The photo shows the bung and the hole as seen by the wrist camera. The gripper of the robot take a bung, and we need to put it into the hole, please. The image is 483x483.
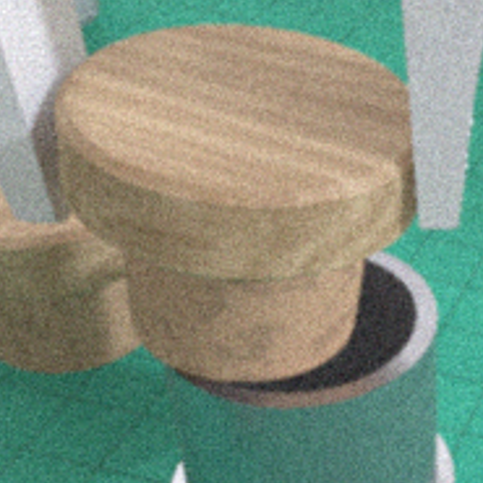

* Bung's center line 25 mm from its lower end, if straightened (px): [220, 108]

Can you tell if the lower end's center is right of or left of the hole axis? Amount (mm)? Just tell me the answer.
Left, 5.8 mm

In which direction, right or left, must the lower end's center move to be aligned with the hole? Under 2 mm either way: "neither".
Right
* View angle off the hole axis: 52°
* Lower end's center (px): [245, 311]
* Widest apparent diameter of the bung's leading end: 223 px
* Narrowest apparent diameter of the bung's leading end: 132 px
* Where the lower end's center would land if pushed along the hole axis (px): [246, 321]
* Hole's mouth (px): [300, 316]

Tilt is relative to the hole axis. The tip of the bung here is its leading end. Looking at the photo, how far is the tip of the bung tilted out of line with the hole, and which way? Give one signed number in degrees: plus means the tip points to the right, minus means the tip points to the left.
-6°

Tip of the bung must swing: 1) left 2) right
2
